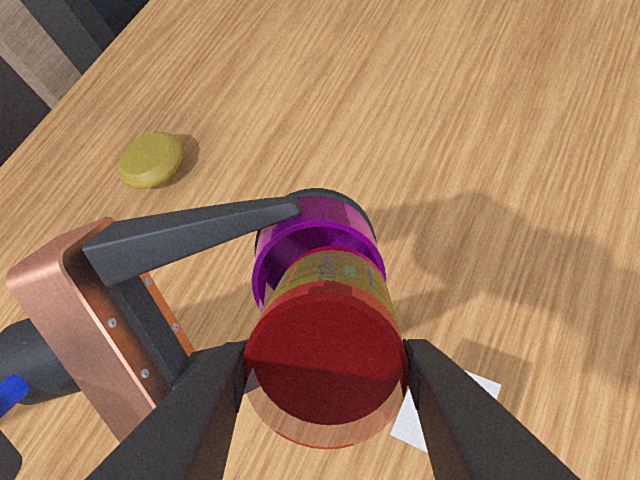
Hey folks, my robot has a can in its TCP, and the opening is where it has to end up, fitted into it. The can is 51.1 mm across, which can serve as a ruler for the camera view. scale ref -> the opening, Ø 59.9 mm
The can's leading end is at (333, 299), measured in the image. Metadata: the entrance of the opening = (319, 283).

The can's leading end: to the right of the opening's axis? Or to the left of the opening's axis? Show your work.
Leading end at (333, 299), opening at (319, 283)
Gap along the axis ≈ 13.3 mm
Pushed straight in, it lands at (331, 285)
Its miss has a component of 11.6 px to the right
Scale that way ≈ 2.05 px/mm
Offset = 11.6 / 2.05 = 5.7 mm
Final answer: right
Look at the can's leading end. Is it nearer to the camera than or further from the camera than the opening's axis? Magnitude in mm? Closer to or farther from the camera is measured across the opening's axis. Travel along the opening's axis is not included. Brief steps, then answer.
Leading end at (333, 299), opening at (319, 283)
Gap along the axis ≈ 13.3 mm
Pushed straight in, it lands at (331, 285)
Its miss has a component of 3.5 px further from the camera
Scale that way ≈ 1.83 px/mm
Offset = 3.5 / 1.83 = 1.9 mm
Final answer: further, 1.9 mm
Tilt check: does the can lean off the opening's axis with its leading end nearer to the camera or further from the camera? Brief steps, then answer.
Leading end at (333, 299)
50 mm back along its center line: (328, 338)
If it were straight, that would be at (343, 365)
The difference has a component of 26.2 px nearer to the camera
At about 2.28 px/mm, that's 26.2 / 2.28 = 11.5 mm
Its rear end leans asin(11.5 / 50) = 13° that way, so its leading end points further from the camera
Final answer: further
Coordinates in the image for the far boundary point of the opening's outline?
(326, 335)
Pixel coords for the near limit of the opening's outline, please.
(311, 227)
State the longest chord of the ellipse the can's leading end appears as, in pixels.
102 px
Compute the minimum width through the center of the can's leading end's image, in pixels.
97 px
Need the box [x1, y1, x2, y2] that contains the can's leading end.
[283, 249, 384, 347]
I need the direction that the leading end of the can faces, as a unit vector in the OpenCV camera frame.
[0.06, -0.17, 0.98]
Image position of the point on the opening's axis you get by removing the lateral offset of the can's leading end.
(320, 297)
